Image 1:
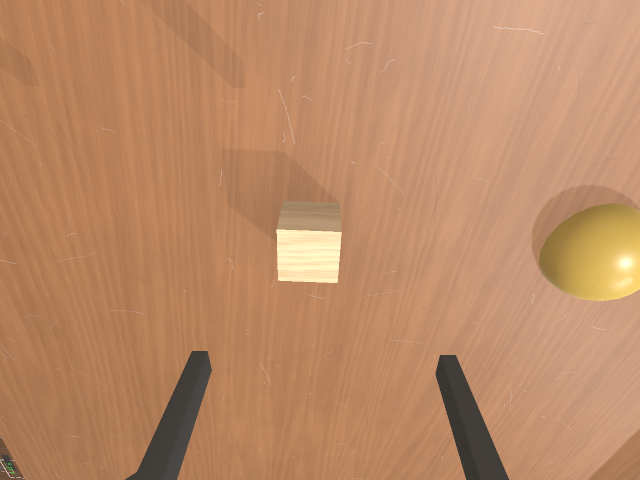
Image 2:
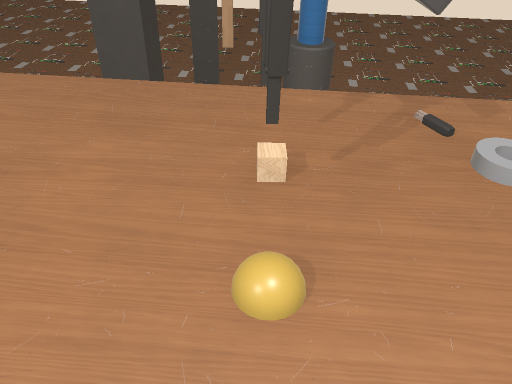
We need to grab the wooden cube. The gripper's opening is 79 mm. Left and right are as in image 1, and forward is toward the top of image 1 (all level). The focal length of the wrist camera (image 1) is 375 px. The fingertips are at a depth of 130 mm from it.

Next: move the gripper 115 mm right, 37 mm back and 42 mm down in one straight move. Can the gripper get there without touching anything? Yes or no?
Yes

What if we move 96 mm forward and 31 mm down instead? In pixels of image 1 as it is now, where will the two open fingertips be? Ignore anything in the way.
[186, 43] and [467, 44]

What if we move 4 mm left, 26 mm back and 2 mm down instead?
[211, 401] and [414, 404]

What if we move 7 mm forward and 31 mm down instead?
[227, 289] and [421, 291]

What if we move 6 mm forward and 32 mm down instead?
[228, 289] and [420, 292]

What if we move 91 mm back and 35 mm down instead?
[252, 421] and [394, 424]

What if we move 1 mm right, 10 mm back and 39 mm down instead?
[239, 307] and [415, 310]

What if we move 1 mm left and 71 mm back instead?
[232, 468] and [409, 471]

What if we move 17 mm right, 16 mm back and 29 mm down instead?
[272, 332] and [454, 335]
